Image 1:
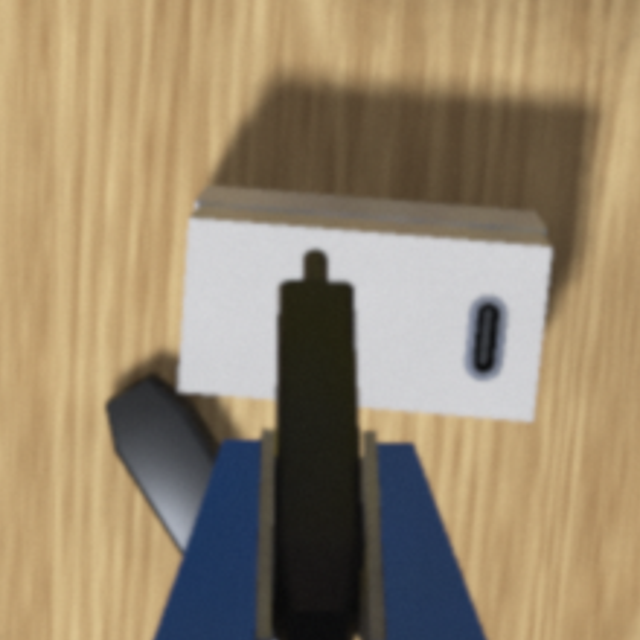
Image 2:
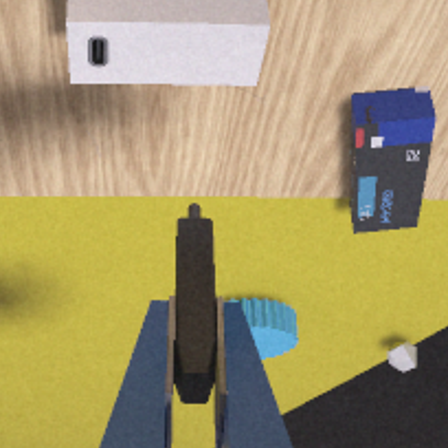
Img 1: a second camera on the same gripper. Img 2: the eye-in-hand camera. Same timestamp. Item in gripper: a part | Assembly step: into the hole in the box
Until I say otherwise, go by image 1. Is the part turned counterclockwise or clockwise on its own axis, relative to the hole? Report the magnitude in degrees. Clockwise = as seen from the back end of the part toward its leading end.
3 deg counterclockwise
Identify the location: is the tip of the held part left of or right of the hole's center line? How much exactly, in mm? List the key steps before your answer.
Leading end at [314, 282], hole at [486, 338]
Gap along the axis ≈ 34.5 mm
Pushed straight in, it lands at [323, 229]
Its miss has a component of 164.7 px left
Scale that way ≈ 8.56 px/mm
Offset = 164.7 / 8.56 = 19.2 mm
Answer: 19.2 mm left
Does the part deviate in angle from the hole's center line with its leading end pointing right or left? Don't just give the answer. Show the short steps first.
Leading end at [314, 282]
30 mm back along its center line: [315, 494]
If it were straight, that would be at [303, 348]
The difference has a component of 12.8 px right
At about 12.15 px/mm, that's 12.8 / 12.15 = 1.1 mm
Its back end leans asin(1.1 / 30) = 2° that way, so its leading end points left
Answer: left
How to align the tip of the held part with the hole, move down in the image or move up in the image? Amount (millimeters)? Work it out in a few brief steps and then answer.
Leading end at [314, 282], hole at [486, 338]
Gap along the axis ≈ 34.5 mm
Pushed straight in, it lands at [323, 229]
Its miss has a component of 106.9 px up in the image
Scale that way ≈ 8.4 px/mm
Offset = 106.9 / 8.4 = 12.7 mm
Answer: 12.7 mm down
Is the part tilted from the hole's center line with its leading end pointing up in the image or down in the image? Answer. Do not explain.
up
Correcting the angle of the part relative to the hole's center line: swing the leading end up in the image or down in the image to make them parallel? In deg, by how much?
26 deg down
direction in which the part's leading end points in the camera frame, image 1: [0.03, -0.62, 0.79]
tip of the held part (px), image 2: [193, 219]
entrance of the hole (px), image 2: [98, 51]
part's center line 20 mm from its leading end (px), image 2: [194, 282]
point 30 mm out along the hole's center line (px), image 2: [95, 170]
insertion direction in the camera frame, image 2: [-0.02, -0.90, 0.43]
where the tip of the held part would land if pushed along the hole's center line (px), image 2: [187, 84]
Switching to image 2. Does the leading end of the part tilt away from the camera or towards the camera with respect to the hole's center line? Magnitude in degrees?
26 deg away
